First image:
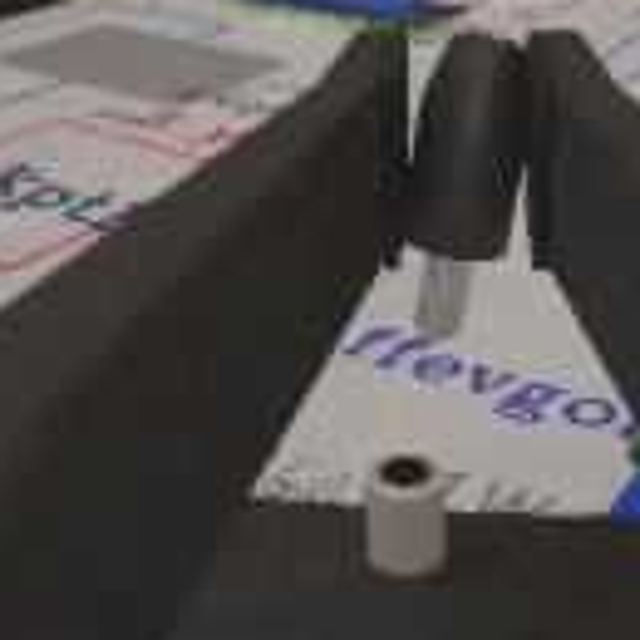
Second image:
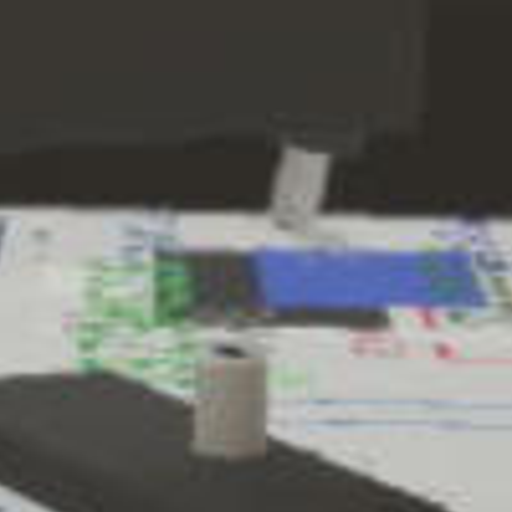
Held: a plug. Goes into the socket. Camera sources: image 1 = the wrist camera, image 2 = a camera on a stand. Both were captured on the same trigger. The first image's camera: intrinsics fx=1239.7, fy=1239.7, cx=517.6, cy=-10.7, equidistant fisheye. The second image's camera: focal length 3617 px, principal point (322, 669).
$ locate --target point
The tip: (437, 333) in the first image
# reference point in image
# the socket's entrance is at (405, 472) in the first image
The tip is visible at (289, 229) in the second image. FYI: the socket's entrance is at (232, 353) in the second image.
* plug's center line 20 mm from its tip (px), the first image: (466, 164)
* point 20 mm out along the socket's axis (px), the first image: (402, 320)
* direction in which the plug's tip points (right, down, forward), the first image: [-0.17, 0.98, 0.09]
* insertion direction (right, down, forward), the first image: [-0.02, 0.97, 0.23]
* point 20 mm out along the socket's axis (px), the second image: (236, 189)
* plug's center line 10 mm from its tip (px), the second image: (307, 149)
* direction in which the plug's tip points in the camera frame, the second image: [-0.22, 0.92, 0.31]
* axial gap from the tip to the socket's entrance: 15.4 mm
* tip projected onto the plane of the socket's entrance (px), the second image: (285, 355)
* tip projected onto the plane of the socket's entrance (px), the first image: (437, 446)
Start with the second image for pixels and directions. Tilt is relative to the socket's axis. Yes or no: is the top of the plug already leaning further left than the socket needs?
no
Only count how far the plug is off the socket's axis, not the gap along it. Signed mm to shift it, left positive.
6.5 mm
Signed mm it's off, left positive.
-6.5 mm
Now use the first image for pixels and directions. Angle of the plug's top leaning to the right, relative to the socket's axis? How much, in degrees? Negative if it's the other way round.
+9.2
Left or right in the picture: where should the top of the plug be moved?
Left
